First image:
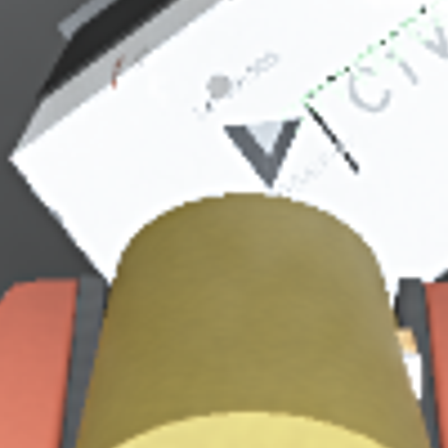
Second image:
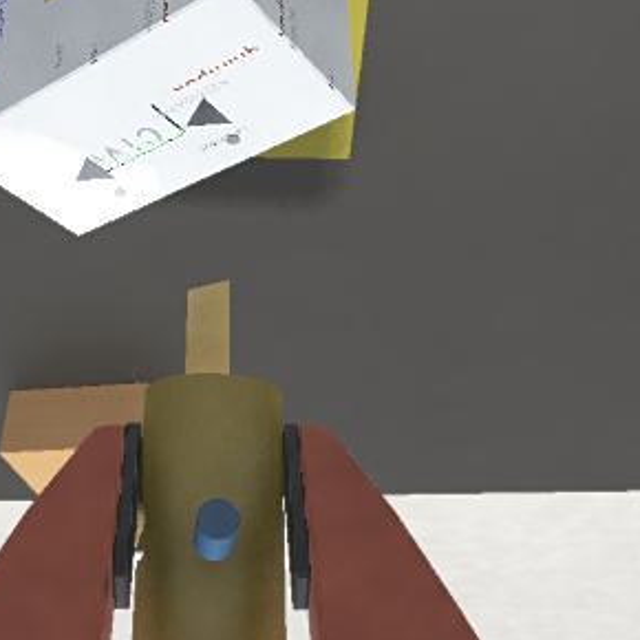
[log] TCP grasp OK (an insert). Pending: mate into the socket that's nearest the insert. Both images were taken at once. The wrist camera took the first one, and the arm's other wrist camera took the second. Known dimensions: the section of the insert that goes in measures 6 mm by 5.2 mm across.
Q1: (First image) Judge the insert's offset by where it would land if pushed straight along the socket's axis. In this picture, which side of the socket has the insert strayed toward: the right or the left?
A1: It has strayed toward the left.
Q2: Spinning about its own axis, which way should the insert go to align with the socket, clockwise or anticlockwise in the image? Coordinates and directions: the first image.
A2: It should go anticlockwise.
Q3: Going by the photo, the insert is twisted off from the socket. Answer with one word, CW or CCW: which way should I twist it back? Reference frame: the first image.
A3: CCW
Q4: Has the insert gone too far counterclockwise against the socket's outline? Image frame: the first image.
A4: No
